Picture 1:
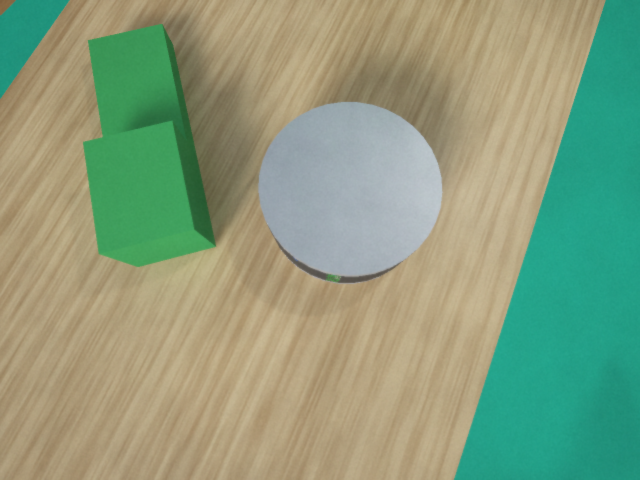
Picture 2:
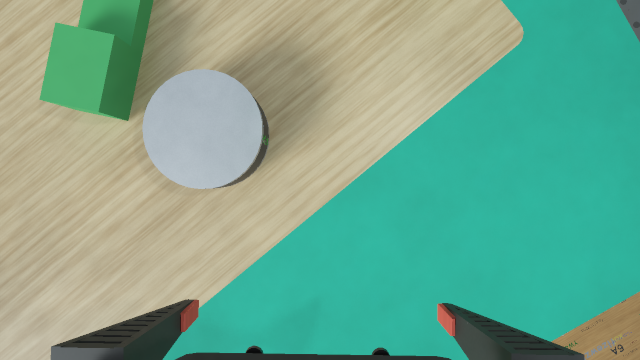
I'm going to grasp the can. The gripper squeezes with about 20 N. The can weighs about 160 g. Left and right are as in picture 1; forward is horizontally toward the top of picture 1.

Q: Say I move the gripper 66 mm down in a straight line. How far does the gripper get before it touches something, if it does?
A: All the way
